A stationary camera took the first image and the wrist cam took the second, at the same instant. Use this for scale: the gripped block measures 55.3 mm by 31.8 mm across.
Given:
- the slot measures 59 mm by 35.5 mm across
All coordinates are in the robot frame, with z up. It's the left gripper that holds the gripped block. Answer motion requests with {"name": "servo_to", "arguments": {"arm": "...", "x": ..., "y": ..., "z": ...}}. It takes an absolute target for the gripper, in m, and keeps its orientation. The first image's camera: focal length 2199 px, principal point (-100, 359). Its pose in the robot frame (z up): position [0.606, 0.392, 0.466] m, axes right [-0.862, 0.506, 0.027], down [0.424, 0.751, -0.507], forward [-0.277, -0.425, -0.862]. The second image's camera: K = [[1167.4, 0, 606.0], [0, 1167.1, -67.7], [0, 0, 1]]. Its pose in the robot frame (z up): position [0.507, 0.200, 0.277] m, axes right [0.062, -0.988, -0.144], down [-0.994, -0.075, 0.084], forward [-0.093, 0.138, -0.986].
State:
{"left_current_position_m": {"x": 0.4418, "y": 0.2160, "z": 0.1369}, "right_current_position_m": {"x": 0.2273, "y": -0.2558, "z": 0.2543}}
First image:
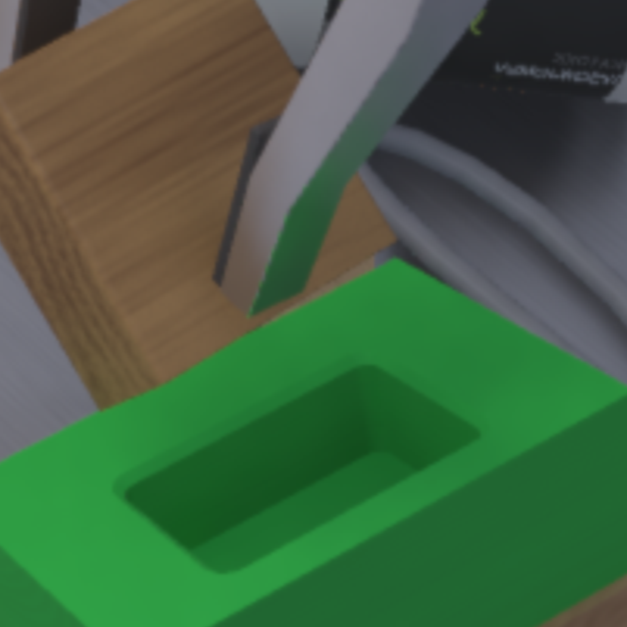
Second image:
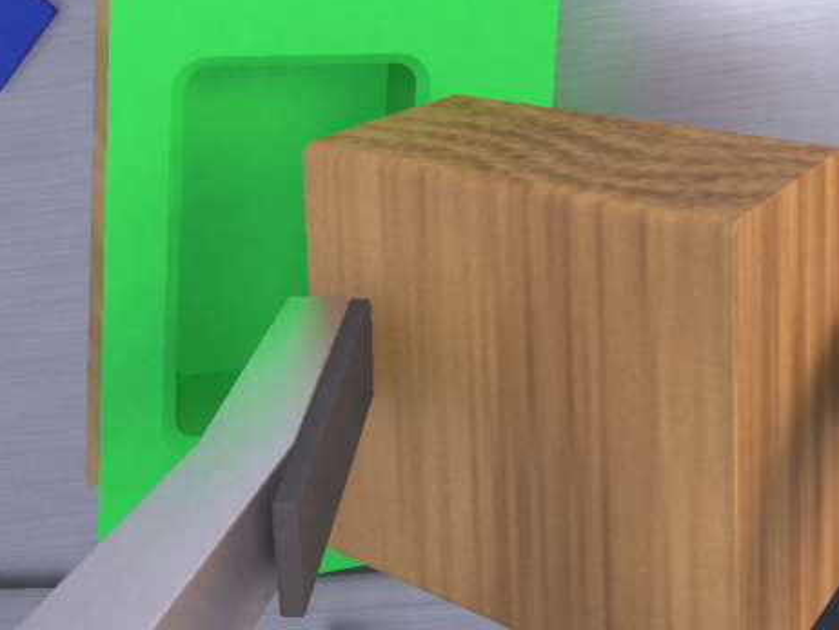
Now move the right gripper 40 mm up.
{"name": "servo_to", "arguments": {"arm": "right", "x": 0.2273, "y": -0.2558, "z": 0.2943}}

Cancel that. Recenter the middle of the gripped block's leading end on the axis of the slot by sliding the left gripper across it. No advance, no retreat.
{"name": "servo_to", "arguments": {"arm": "left", "x": 0.4416, "y": 0.2244, "z": 0.1419}}
